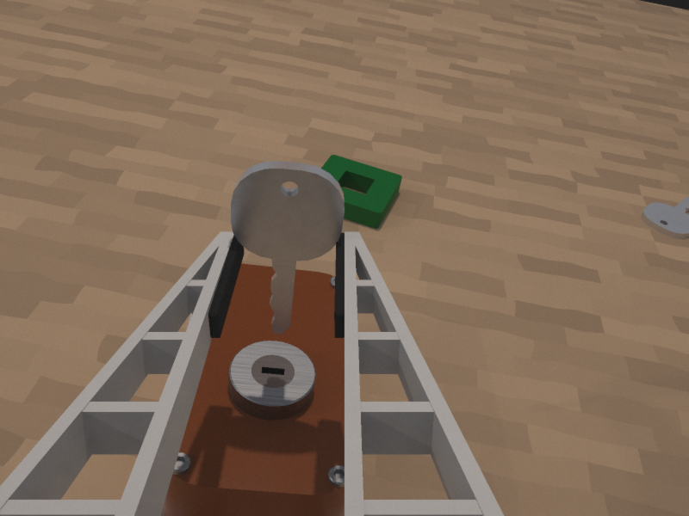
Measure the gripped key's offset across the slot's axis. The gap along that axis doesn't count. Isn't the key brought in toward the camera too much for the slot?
No

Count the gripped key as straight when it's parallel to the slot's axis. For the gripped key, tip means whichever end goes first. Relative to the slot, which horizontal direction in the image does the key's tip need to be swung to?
Left
